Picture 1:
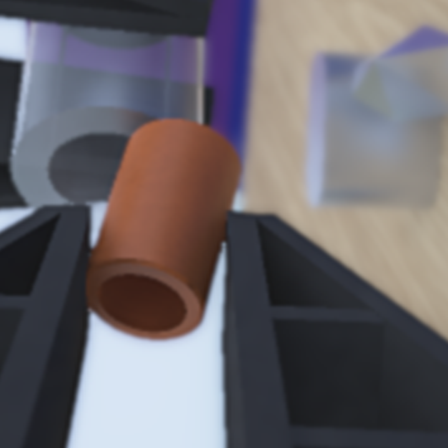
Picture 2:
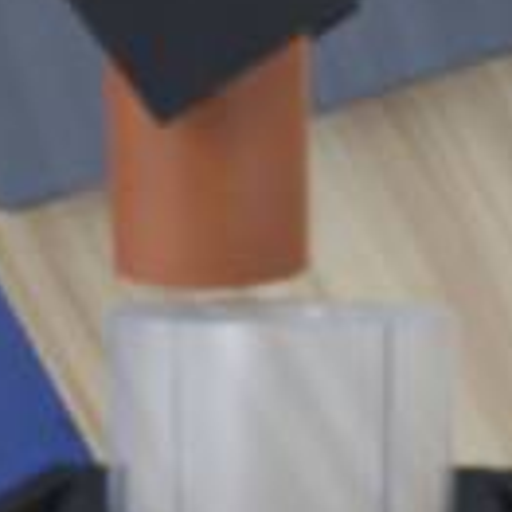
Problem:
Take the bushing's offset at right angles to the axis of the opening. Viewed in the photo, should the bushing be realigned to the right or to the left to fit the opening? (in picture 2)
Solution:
Right

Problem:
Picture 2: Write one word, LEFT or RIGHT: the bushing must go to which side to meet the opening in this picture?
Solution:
RIGHT

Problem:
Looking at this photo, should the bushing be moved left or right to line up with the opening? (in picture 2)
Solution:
It should be moved right.

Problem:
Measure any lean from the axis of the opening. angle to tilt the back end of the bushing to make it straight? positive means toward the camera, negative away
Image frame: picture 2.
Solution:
-11°

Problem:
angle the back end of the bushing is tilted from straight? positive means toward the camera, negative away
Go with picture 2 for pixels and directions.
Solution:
+11°

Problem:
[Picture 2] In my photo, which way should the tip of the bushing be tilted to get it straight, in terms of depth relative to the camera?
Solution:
Toward the camera

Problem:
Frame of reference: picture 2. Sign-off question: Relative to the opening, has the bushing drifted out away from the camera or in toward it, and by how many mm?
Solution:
Out away from the camera, 6.5 mm

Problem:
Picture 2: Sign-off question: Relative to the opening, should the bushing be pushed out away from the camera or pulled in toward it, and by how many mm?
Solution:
In toward the camera, 6.5 mm
